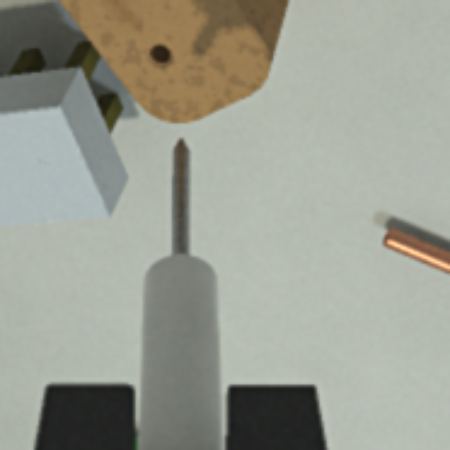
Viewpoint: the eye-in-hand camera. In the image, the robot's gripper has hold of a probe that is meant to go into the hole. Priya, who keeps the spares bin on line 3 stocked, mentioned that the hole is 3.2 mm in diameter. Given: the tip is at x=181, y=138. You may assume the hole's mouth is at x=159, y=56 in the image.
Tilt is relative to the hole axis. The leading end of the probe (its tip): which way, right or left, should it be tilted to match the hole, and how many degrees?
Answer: Right, 10°
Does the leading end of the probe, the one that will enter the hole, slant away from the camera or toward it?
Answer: away
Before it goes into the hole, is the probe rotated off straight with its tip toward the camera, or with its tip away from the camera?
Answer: It's rotated with its tip away from the camera.
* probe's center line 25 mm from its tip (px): x=181, y=240
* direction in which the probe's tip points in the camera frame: [-0.01, -0.67, 0.74]
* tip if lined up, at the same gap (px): x=136, y=119
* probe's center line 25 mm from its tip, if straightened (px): x=144, y=247
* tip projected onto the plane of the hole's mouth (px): x=202, y=73
